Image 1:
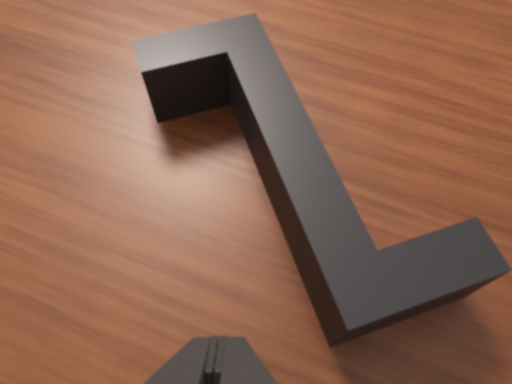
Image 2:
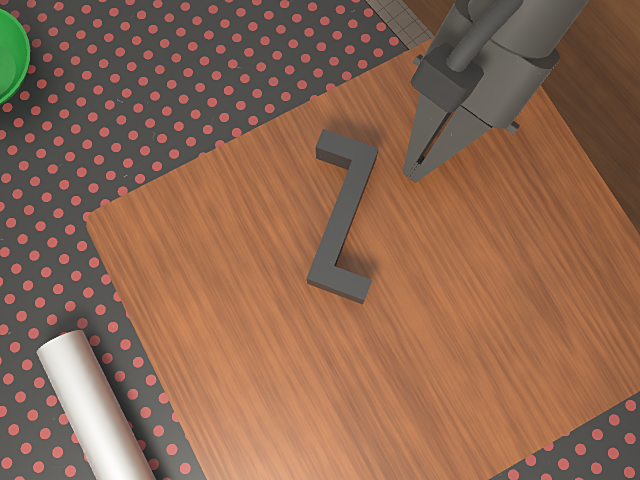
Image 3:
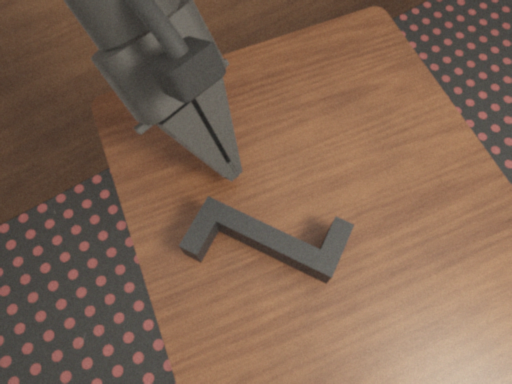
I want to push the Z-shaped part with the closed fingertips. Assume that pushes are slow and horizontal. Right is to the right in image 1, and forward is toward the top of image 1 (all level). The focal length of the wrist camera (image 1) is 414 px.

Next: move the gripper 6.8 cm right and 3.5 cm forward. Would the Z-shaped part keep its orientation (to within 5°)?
No

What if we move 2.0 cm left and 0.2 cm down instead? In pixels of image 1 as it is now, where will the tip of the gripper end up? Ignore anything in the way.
(154, 358)

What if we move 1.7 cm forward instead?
(221, 302)
